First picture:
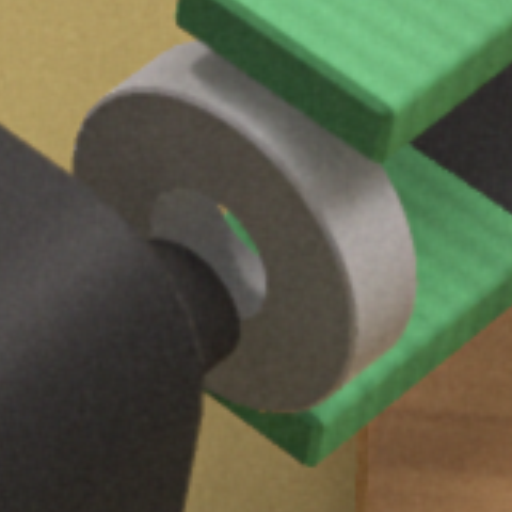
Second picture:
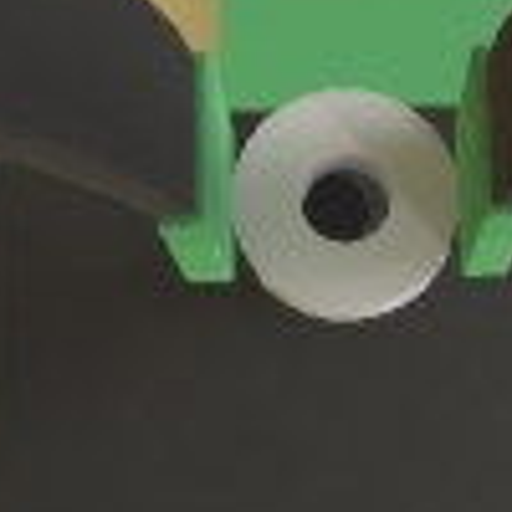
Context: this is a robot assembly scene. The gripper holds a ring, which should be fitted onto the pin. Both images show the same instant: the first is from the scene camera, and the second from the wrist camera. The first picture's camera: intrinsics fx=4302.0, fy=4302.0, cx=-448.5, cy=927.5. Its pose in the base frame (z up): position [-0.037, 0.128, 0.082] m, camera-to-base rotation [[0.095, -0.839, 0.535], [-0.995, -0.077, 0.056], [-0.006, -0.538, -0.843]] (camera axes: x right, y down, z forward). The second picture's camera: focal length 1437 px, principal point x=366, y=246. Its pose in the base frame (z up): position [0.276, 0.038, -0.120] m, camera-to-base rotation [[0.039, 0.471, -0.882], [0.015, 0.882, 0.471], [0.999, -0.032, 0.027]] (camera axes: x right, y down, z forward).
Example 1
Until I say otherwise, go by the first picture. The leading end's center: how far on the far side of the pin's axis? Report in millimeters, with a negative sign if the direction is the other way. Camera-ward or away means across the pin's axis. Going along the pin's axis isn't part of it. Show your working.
The first picture: leading end at x=207, y=254, pin at x=185, y=299
The second picture: leading end at x=345, y=211, pin at x=326, y=212
Let g be the gap along the axis, d the offset away from the first picture's camera, and s the offset downward in the first picture
s ≈ -1.3 mm
In the first picture it looks 2.7 mm out along the axis: 0.83 g - 0.55 d = 2.7
In the second picture it looks 2.0 mm across the axis (right is positive): -0.9 d - 0.44 s = 2.0
Solving: g = 2.2 mm, d = -1.6 mm
Final answer: -1.6
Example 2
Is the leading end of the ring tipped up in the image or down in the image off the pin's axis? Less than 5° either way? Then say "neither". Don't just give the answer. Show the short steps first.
Leading end at x=207, y=254
10 mm back along its center line: x=315, y=171
If it were straight, that would be at x=313, y=168
The difference has a component of 3.2 px down in the image
At about 16.11 px/mm, that's 3.2 / 16.11 = 0.2 mm
Its rear end leans asin(0.2 / 10) = 1° that way, so its leading end points up in the image
Final answer: neither
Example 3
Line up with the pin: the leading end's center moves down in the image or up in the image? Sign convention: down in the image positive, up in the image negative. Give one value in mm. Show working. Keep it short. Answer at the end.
Leading end at x=207, y=254, pin at x=185, y=299
Gap along the axis ≈ 2.2 mm
Pushed straight on, it lands at x=184, y=274
Its miss has a component of 20.9 px up in the image
Scale that way ≈ 16.34 px/mm
Offset = 20.9 / 16.34 = 1.3 mm
Final answer: 1.3
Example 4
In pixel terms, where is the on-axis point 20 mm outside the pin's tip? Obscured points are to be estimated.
x=394, y=129
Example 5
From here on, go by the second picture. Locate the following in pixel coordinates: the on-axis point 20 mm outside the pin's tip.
x=325, y=163
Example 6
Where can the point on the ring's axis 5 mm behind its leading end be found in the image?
x=345, y=199
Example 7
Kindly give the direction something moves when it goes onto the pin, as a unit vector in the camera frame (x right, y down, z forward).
[-0.02, 0.21, 0.98]
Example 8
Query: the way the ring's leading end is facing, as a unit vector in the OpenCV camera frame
[-0.01, 0.22, 0.97]
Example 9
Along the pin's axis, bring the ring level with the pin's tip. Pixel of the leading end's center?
x=345, y=216
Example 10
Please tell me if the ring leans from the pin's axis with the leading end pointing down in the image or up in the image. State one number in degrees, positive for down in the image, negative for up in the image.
1
